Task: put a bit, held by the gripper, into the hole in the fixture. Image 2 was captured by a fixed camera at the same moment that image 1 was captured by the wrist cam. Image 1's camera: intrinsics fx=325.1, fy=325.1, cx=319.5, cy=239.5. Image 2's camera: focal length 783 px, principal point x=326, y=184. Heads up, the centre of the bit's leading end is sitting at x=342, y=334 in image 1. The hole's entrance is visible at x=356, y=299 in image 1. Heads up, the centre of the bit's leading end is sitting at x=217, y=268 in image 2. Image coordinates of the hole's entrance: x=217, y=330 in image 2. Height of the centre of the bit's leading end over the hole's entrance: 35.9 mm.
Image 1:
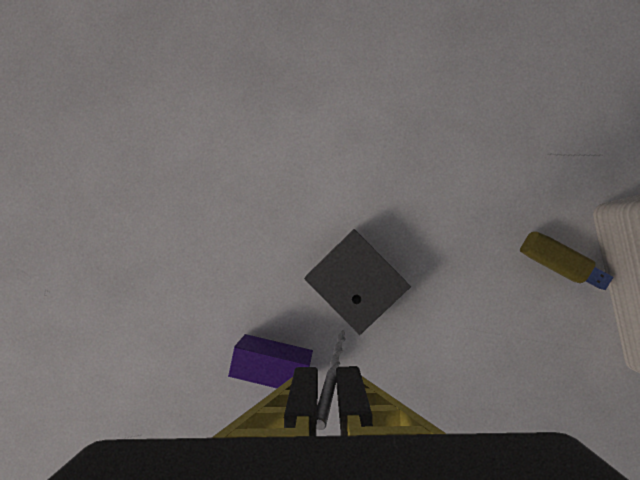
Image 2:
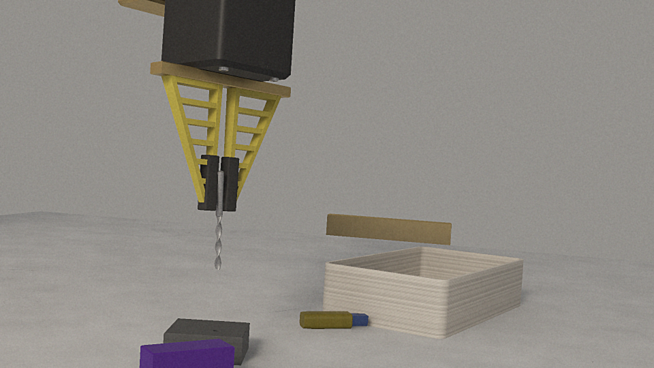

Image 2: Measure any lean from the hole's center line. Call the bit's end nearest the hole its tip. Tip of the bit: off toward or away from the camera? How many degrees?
Away, 10°
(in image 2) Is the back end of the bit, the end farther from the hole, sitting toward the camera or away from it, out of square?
Toward the camera
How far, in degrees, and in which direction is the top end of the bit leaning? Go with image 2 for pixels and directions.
2° to the left
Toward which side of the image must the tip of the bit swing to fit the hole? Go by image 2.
Left
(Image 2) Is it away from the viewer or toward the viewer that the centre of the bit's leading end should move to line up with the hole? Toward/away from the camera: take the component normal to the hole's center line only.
Away
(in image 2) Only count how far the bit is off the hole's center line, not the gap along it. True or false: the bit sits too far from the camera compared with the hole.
False
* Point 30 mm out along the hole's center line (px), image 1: x=360, y=314
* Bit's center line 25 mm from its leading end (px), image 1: x=334, y=366
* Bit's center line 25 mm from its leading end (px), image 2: x=218, y=223
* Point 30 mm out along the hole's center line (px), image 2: x=220, y=276
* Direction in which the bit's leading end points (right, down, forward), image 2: [-0.06, 0.97, 0.22]
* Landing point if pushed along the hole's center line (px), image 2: x=213, y=335
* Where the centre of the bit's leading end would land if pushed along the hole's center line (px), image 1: x=341, y=312
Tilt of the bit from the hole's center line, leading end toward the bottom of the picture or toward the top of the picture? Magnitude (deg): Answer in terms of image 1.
7° up
